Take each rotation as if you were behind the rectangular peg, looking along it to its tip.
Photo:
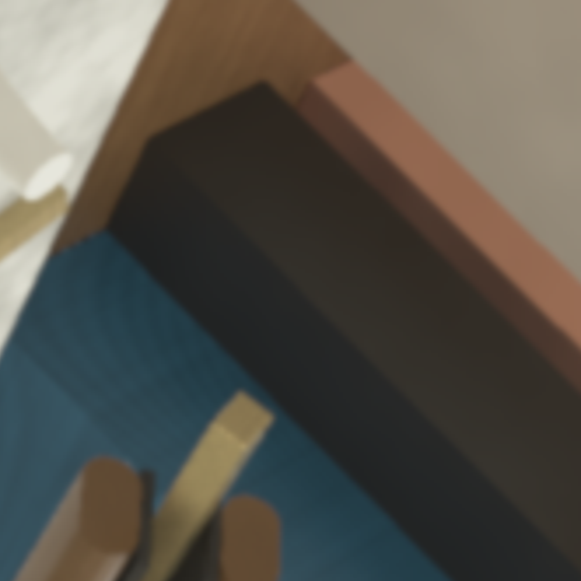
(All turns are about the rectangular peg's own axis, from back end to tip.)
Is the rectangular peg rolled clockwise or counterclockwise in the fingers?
counterclockwise
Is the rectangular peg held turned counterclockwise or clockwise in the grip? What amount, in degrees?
counterclockwise, 29 deg
